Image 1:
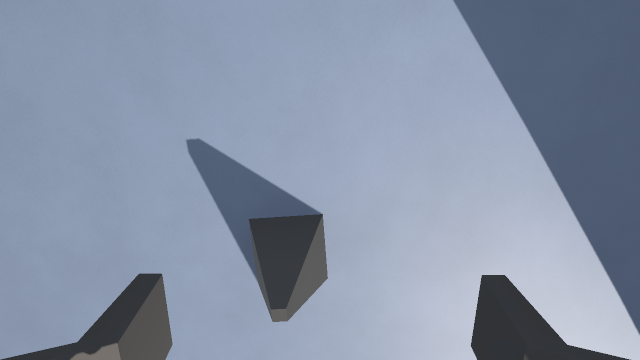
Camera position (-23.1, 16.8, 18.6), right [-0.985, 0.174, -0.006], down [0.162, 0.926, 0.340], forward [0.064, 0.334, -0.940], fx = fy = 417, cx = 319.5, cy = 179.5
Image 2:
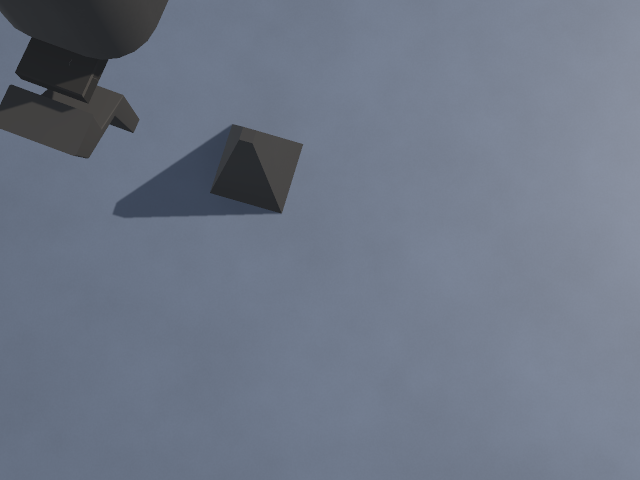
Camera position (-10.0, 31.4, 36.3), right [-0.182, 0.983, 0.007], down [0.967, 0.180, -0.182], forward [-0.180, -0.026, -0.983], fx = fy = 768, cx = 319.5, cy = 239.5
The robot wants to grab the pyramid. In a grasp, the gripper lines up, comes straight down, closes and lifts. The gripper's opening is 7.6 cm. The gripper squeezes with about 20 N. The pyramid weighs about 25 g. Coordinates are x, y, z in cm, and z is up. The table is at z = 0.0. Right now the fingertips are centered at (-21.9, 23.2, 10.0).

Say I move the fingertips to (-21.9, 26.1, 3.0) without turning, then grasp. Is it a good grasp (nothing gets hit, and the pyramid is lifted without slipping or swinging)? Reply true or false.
true

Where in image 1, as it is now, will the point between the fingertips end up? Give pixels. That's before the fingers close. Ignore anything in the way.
(333, 262)

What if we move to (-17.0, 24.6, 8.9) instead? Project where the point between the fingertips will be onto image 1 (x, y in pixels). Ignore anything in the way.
(164, 350)

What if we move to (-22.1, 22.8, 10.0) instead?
(326, 297)

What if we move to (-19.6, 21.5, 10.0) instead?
(210, 265)

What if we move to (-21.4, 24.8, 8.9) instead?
(312, 334)

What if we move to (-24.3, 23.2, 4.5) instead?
(384, 206)
